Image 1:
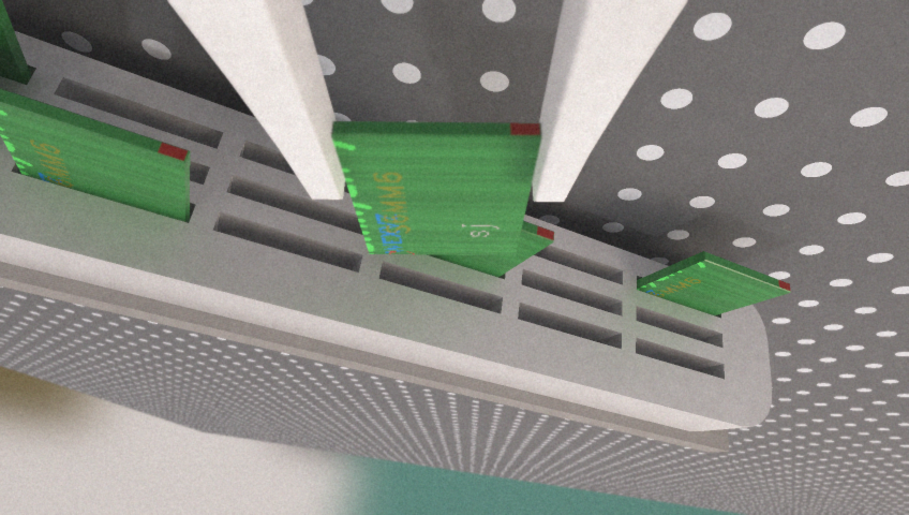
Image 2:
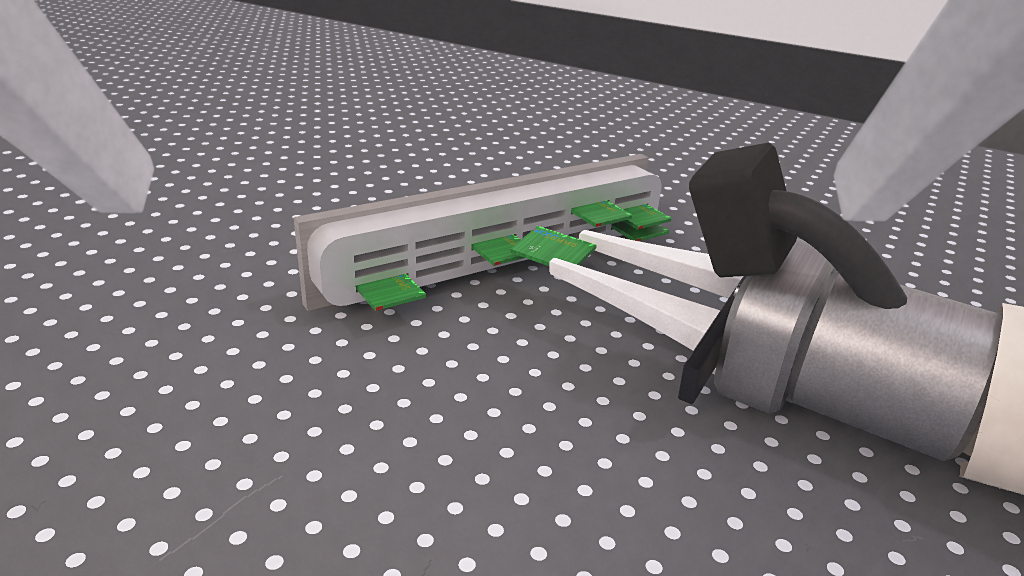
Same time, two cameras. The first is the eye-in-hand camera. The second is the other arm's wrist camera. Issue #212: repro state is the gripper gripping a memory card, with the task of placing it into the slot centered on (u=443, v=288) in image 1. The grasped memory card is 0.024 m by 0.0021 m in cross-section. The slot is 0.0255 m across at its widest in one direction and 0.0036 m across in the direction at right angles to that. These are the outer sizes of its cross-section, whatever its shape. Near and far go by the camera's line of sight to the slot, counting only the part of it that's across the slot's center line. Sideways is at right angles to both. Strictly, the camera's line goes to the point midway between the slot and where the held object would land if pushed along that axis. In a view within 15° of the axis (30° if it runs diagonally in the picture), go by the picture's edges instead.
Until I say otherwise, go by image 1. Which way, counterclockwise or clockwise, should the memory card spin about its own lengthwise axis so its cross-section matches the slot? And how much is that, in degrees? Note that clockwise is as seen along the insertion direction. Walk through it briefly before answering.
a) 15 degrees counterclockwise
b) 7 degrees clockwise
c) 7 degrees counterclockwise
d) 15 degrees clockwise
Across its leading end, its midline runs from (370, 248) to (515, 250)
Matched to the slot, that would run from (371, 240) to (514, 258)
So it's rolled about 7° counterclockwise
Answer: b
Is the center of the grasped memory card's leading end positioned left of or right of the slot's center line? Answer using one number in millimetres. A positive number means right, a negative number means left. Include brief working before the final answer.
Leading end at (442, 249), slot at (443, 288)
Gap along the axis ≈ 15.3 mm
Pushed straight in, it lands at (411, 277)
Its miss has a component of 32.6 px left
Scale that way ≈ 4.95 px/mm
Offset = 32.6 / 4.95 = 6.6 mm
Answer: -6.6
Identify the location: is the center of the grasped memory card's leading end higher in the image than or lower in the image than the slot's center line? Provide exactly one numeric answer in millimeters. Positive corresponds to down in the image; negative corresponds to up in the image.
-1.3
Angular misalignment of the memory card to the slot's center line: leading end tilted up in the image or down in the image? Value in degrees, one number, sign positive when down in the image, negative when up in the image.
4
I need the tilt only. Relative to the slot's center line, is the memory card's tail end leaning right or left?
left
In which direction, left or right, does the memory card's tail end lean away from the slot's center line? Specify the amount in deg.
24 degrees left
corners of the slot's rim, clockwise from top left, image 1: (382, 260), (502, 297), (500, 314), (378, 278)
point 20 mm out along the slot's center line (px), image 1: (491, 253)
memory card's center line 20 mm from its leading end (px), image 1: (439, 184)
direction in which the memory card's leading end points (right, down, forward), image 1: [0.00, 0.42, 0.91]
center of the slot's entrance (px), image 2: (494, 228)
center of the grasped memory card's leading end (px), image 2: (524, 238)
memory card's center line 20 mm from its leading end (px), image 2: (560, 251)
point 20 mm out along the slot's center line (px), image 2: (517, 245)
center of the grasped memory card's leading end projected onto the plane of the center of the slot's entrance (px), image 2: (506, 226)
